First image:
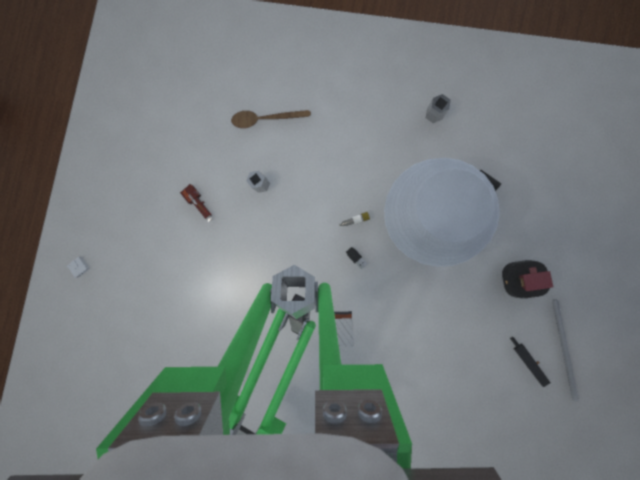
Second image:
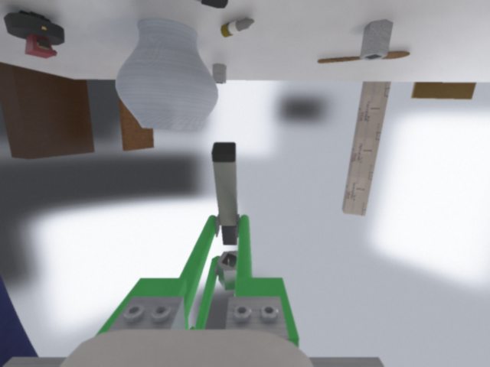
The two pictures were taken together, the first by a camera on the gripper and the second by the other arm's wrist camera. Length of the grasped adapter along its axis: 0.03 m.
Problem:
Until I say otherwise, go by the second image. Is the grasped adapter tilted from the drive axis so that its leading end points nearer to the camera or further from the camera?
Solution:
further
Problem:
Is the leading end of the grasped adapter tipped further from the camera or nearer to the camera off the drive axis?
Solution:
further
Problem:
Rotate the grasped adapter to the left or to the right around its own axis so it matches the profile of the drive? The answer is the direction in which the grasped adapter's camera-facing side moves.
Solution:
right
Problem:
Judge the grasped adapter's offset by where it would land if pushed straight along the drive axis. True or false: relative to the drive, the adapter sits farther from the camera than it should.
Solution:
False
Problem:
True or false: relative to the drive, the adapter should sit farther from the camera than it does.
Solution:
True
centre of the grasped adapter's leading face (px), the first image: [297, 297]
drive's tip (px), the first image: [298, 304]
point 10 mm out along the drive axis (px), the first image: [298, 300]
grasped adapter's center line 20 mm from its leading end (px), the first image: [294, 291]
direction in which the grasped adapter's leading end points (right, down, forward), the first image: [0.00, 0.34, 0.94]
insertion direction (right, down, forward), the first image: [-0.05, 0.45, 0.89]
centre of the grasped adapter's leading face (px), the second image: [230, 260]
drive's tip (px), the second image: [230, 240]
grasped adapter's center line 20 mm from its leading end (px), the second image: [231, 273]
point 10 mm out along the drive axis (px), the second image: [230, 247]
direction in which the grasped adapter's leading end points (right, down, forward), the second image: [0.01, -0.85, -0.53]
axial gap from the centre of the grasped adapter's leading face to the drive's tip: 0.0270 m
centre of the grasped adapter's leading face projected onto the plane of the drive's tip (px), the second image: [229, 243]
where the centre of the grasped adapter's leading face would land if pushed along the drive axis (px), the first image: [298, 307]
